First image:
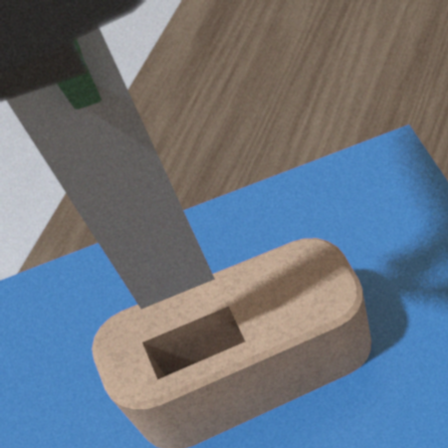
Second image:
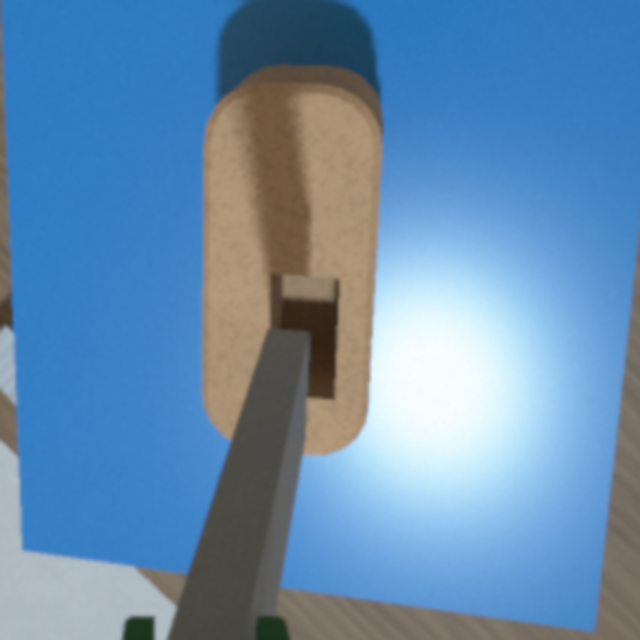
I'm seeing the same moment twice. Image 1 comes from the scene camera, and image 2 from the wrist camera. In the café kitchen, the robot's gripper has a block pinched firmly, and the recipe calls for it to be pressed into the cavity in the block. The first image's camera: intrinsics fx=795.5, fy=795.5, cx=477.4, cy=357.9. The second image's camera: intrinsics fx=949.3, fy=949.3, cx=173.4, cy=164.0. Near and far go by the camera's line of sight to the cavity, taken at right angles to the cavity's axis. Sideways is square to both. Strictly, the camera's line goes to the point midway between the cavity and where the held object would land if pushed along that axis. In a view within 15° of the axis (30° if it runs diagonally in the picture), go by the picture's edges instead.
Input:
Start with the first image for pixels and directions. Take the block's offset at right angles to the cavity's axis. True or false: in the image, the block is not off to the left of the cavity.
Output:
True
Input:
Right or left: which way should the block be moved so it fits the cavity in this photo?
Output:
left
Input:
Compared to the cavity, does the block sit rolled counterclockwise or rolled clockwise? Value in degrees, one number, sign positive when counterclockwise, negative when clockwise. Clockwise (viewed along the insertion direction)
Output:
0
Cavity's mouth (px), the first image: [194, 342]
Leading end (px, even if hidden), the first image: [175, 286]
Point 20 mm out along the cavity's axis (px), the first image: [169, 299]
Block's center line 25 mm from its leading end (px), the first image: [137, 217]
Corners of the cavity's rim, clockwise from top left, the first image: [142, 342], [228, 306], [245, 341], [157, 379]
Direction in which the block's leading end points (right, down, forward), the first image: [-0.03, 0.47, 0.88]
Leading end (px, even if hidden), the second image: [287, 380]
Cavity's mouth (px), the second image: [303, 337]
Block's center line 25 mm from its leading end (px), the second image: [267, 463]
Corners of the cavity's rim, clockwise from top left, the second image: [270, 273], [339, 278], [334, 400], [267, 393]
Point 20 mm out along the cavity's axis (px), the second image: [292, 386]
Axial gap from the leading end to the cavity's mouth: 2.33 cm
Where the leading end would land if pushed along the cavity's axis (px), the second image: [301, 323]
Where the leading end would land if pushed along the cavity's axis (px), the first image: [202, 336]
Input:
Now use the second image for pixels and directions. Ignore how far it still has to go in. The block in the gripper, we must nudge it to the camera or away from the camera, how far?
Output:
Away from the camera, 2.4 mm.
